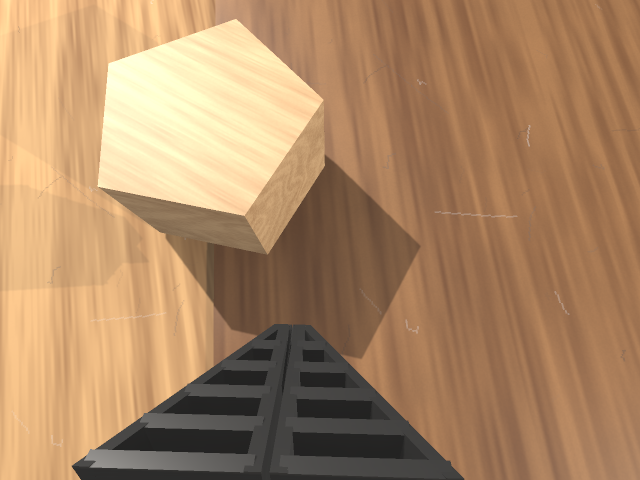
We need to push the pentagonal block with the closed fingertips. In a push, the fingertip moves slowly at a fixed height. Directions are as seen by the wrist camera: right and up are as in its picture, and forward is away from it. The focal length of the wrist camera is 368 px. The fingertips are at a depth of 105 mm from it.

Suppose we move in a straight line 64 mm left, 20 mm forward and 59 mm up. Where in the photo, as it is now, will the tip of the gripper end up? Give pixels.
(106, 144)

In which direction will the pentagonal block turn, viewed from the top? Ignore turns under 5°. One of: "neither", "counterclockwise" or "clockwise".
clockwise

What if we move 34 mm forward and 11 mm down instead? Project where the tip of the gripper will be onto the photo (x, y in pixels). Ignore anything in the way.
(299, 339)

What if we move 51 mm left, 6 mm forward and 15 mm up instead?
(124, 278)

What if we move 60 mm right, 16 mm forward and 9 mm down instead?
(480, 346)
